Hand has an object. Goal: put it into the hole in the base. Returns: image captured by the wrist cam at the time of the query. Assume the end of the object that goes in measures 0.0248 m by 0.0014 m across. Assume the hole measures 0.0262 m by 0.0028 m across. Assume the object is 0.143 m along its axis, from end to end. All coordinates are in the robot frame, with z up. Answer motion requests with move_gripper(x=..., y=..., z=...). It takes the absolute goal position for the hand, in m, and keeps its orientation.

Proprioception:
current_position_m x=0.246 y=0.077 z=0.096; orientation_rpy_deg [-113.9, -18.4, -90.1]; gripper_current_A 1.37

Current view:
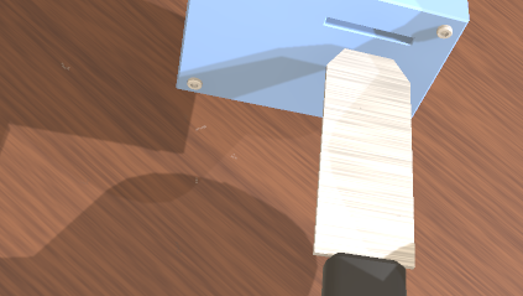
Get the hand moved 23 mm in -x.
move_gripper(x=0.223, y=0.077, z=0.096)
